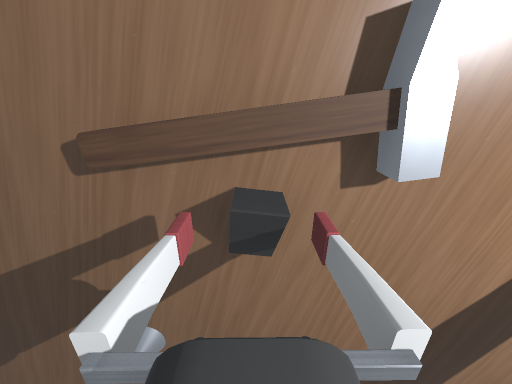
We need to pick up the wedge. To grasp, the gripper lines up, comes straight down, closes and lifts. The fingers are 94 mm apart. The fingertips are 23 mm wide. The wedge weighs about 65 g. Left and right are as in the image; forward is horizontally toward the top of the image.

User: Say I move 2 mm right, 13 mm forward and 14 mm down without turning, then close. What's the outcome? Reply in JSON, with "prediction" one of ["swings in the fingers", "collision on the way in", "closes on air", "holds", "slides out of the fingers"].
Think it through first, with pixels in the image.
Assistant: Open fingertips: [198, 204] and [312, 203]
Their height above the table: 20 mm
Way in: clear.
The fingers overlap it by 25 mm from their tips.
Width at the pads: 43 mm
Once gripped, the pads press on it head-on.
Weight: about 65 g
Center of mass: [255, 221], 20 mm horizontally from the middle of where it's gripped
The pads can hold that.
Answer: {"prediction": "holds"}

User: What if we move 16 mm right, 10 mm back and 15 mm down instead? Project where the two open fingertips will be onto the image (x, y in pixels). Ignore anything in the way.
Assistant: [216, 227] and [325, 227]

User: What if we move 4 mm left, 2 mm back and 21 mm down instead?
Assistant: [194, 216] and [301, 216]
